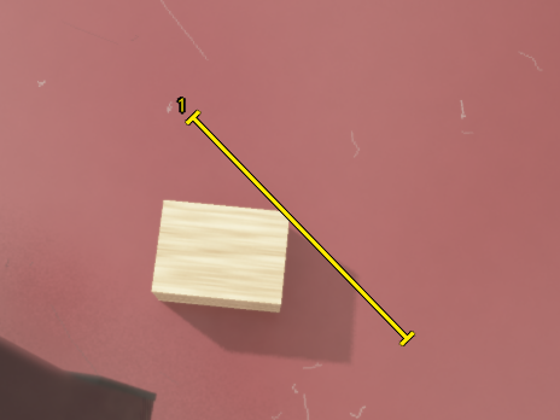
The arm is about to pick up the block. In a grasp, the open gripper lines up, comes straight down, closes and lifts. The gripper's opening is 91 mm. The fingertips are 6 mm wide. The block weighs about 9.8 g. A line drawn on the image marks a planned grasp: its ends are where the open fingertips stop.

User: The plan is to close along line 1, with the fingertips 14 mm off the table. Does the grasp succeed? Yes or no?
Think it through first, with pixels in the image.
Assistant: Open fingertips: (192, 117) and (407, 338)
Way in: clear.
The fingers overlap it by 3 mm from their tips.
They only catch its edge, so the first finger pushes it aside.
Answer: No
